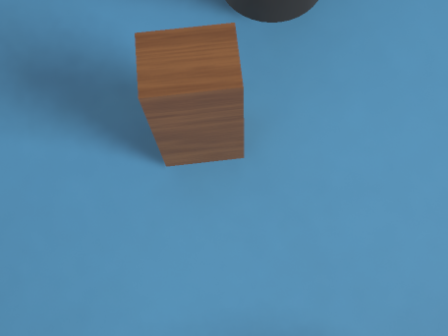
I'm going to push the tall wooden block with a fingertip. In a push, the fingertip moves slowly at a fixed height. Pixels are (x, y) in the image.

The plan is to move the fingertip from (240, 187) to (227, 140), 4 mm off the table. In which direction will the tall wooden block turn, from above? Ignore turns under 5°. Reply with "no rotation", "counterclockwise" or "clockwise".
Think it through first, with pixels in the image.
In the image, it goes mostly up.
The center of mass is at (196, 103). Projected to the push's height, it's at (202, 132).
The push's line passes right of the center of mass.
Pushing up, right of the center of mass, turns it counterclockwise.
Answer: counterclockwise
